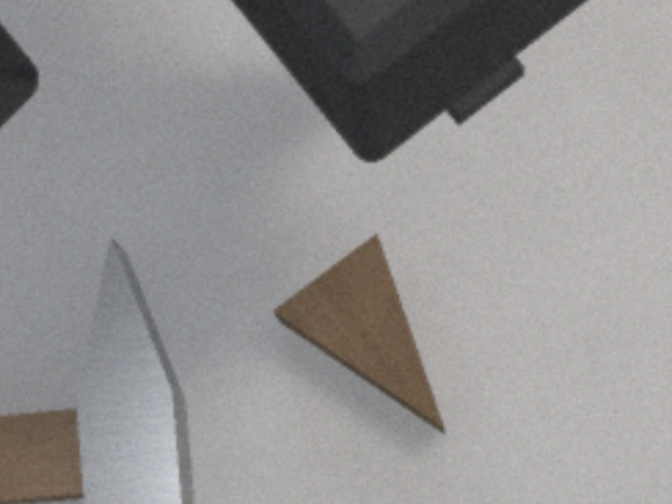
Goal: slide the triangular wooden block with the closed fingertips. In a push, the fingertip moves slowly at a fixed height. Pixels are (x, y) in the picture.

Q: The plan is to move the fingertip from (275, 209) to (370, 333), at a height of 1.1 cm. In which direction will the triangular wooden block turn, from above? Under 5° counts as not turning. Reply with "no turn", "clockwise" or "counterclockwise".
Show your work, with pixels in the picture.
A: In the picture, it goes mostly down.
The center of mass is at (366, 329).
The push's line passes through the center of mass.
Pushing down, through the center of mass, slides it with almost no turn.
Answer: no turn
